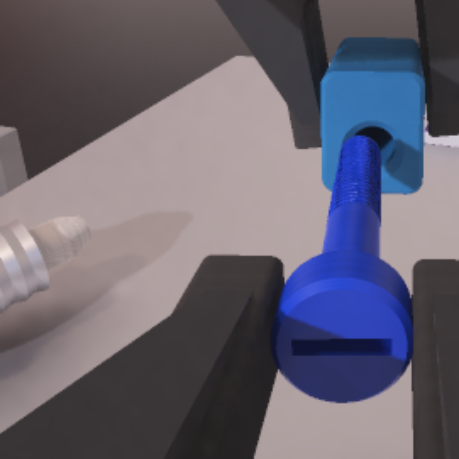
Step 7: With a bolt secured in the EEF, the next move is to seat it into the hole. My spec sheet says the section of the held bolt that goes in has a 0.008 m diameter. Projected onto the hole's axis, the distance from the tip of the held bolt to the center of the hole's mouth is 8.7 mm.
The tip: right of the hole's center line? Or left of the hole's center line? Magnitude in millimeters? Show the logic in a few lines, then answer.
Tip at (360, 154), hole at (372, 150)
Gap along the axis ≈ 8.7 mm
Pushed straight in, it lands at (363, 137)
Its miss has a component of 11.0 px left
Scale that way ≈ 4.86 px/mm
Offset = 11.0 / 4.86 = 2.3 mm
So: left, 2.3 mm

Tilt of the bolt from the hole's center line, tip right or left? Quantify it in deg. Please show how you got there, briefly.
Tip at (360, 154)
50 mm back along its center line: (342, 345)
If it were straight, that would be at (326, 348)
The difference has a component of 15.0 px right
At about 9.6 px/mm, that's 15.0 / 9.6 = 1.6 mm
Its back end leans asin(1.6 / 50) = 2° that way, so its tip points left
So: left, 2°

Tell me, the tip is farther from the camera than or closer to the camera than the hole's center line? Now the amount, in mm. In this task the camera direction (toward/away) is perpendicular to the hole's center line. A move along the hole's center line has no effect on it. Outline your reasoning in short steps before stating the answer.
Tip at (360, 154), hole at (372, 150)
Gap along the axis ≈ 8.7 mm
Pushed straight in, it lands at (363, 137)
Its miss has a component of 12.4 px closer to the camera
Scale that way ≈ 4.56 px/mm
Offset = 12.4 / 4.56 = 2.7 mm
So: closer, 2.7 mm

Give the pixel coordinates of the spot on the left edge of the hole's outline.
(350, 147)

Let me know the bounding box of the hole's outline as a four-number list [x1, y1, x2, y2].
[350, 129, 395, 171]

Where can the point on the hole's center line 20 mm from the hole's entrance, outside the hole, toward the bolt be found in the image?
(366, 197)
